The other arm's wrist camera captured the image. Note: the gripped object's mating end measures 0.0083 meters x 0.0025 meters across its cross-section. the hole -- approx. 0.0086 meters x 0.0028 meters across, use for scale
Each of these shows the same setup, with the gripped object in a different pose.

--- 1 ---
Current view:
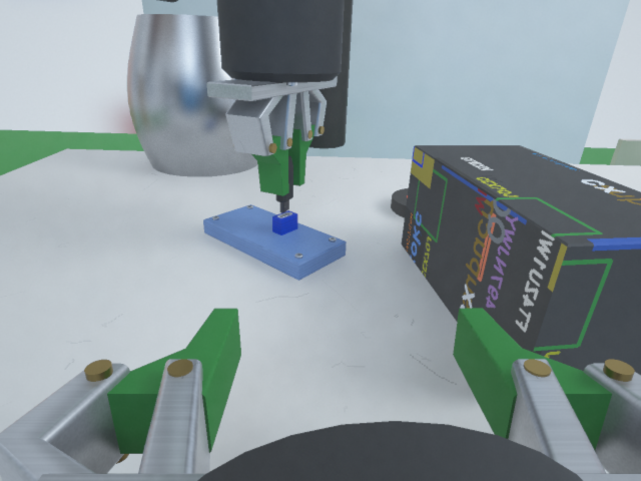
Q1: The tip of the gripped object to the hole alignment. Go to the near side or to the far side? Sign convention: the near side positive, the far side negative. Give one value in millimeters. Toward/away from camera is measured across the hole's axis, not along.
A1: 0.0
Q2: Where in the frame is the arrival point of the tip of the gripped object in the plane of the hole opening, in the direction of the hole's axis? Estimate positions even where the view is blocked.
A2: x=284, y=215
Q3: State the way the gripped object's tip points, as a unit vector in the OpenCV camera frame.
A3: [-0.03, 0.90, 0.43]

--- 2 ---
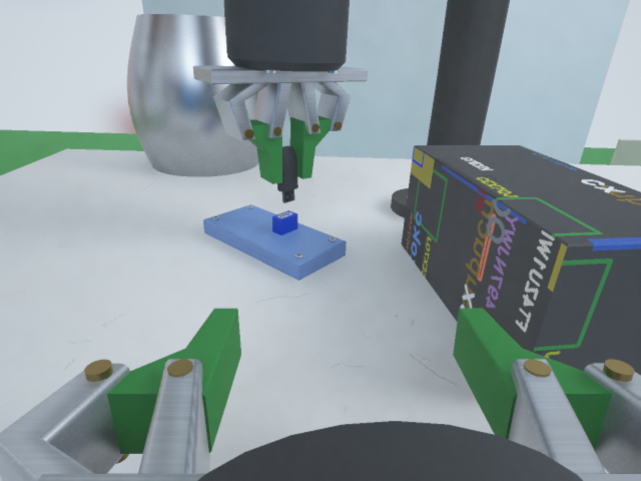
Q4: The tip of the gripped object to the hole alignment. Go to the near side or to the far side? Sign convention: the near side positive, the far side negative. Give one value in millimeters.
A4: +2.1
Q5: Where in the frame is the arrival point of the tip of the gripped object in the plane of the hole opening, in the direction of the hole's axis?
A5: x=289, y=213
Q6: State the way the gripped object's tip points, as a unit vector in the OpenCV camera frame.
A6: [0.04, 0.92, 0.38]

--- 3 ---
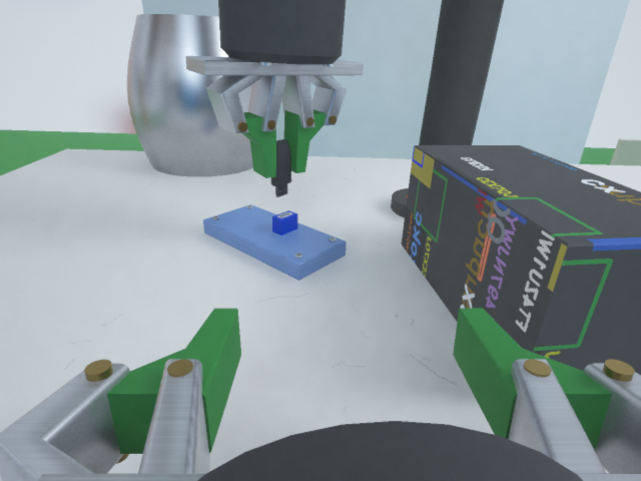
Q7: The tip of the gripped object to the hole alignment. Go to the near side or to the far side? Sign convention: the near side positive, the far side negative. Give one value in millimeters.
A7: +2.8
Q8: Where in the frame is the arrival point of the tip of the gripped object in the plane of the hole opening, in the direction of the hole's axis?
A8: x=282, y=213
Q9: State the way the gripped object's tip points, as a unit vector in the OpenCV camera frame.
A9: [-0.01, 0.88, 0.48]

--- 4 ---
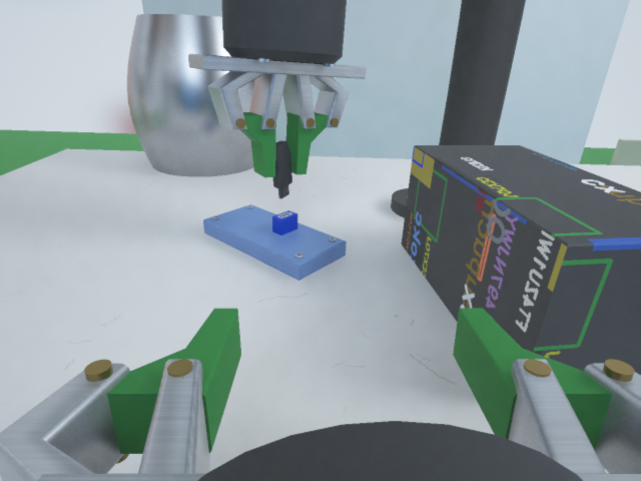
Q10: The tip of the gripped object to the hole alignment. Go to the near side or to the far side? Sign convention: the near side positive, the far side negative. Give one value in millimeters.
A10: +2.2
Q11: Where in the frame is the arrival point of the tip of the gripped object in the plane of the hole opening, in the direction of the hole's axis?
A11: x=284, y=213
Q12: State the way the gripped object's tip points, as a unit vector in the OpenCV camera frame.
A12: [0.03, 0.87, 0.49]

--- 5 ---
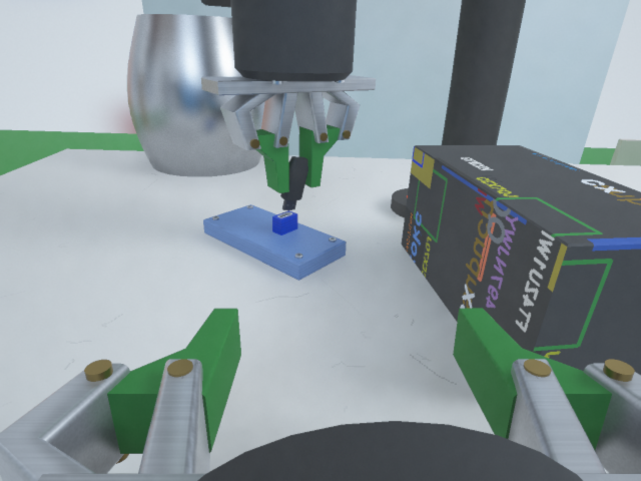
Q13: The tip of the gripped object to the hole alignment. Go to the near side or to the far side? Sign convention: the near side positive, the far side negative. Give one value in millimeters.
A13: +0.9
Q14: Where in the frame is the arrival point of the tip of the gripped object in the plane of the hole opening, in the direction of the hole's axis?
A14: x=288, y=214
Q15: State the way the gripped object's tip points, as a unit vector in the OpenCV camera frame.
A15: [-0.23, 0.87, 0.43]

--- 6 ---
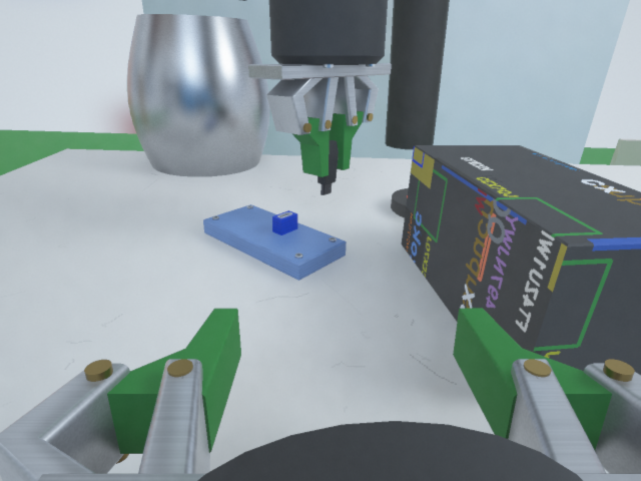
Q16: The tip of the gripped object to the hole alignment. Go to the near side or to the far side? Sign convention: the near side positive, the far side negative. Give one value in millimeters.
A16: +10.9
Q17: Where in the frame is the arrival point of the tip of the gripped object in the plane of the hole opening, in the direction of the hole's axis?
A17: x=325, y=208
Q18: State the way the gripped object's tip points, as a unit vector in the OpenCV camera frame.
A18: [-0.06, 0.91, 0.40]

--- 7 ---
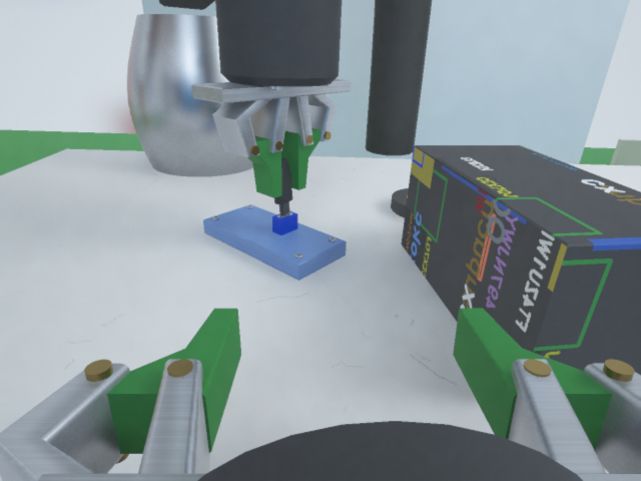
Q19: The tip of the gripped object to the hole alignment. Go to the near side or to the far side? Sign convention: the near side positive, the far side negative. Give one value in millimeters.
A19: 0.0
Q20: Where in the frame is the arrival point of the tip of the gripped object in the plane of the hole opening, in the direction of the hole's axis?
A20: x=285, y=215
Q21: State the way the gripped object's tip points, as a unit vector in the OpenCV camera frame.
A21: [0.06, 0.93, 0.36]
